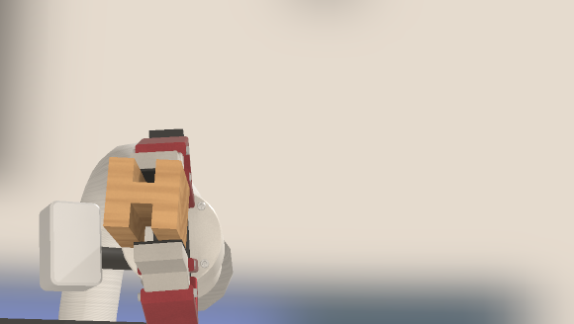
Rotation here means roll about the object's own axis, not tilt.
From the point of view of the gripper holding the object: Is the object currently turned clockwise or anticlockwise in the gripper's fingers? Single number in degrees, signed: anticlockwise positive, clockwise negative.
6
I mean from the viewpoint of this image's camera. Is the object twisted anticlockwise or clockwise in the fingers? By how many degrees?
clockwise, 6°
